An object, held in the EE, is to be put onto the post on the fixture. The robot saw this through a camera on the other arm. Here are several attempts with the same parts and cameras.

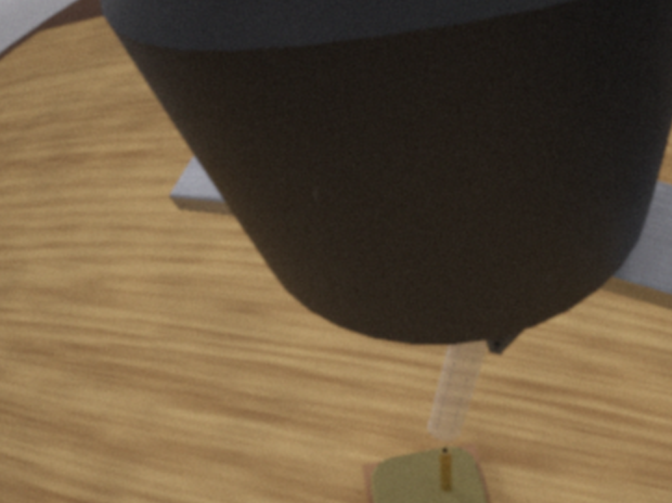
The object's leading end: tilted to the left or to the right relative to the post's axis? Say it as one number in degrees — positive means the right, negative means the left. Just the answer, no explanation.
-12.1

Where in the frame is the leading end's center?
(444, 429)

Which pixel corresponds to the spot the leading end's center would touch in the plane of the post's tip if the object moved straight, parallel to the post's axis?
(444, 450)

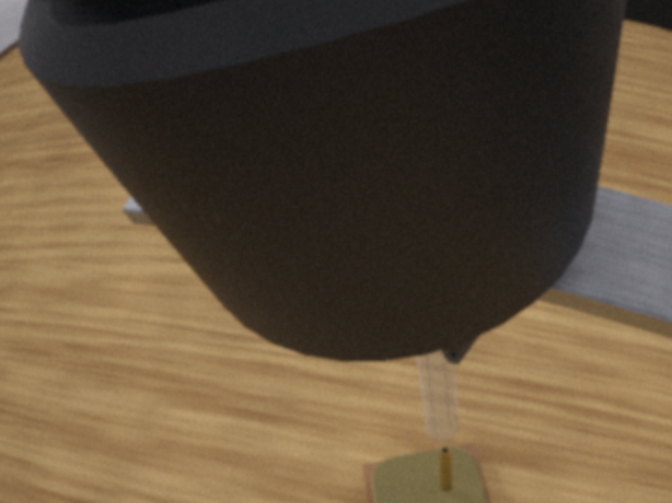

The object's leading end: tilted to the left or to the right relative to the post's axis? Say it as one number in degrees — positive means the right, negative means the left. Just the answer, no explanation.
2.2

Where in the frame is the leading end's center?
(442, 429)

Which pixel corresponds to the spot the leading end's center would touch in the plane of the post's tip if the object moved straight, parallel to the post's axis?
(443, 446)

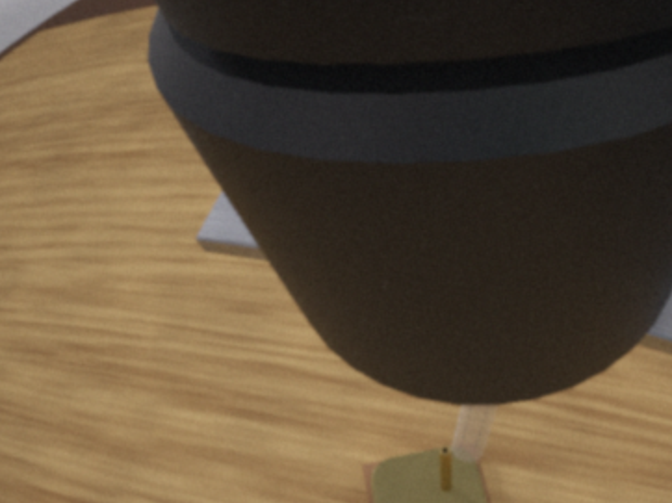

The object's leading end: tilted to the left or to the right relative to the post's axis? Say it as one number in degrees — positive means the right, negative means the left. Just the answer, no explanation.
-8.9

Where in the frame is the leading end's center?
(467, 449)

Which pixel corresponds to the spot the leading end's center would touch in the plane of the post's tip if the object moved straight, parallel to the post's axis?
(467, 456)

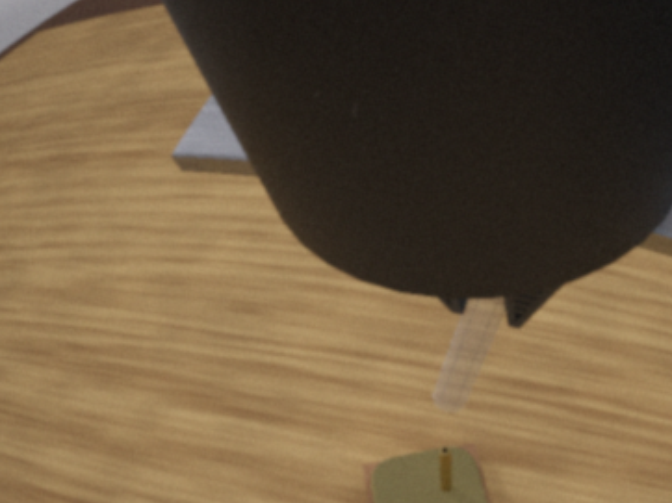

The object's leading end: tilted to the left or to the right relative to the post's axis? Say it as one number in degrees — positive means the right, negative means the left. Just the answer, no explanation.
-14.7

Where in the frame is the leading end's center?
(448, 399)

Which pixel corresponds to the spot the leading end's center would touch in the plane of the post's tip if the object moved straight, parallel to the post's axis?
(449, 439)
